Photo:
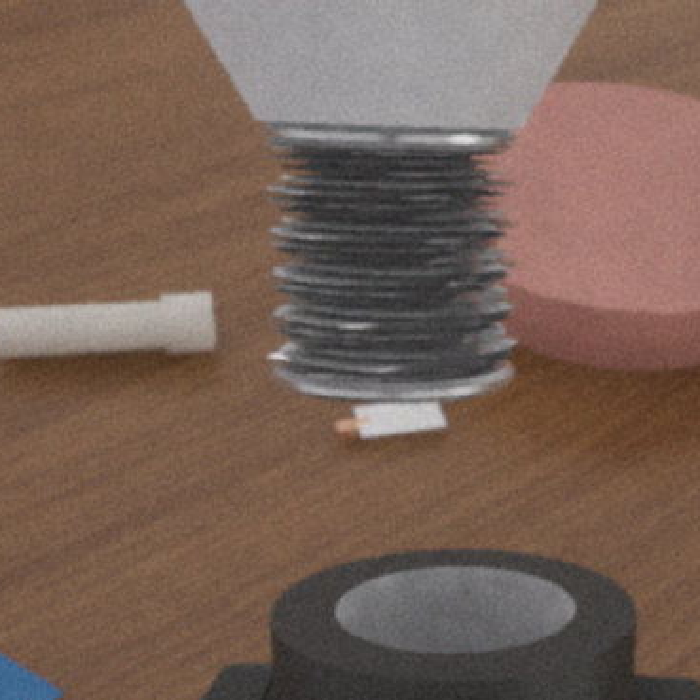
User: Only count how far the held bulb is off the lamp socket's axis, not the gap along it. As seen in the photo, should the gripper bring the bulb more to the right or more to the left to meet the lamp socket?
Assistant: It should bring it more to the right.

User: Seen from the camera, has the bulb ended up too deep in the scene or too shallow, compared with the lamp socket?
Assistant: Too shallow

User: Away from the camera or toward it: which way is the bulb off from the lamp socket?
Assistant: toward
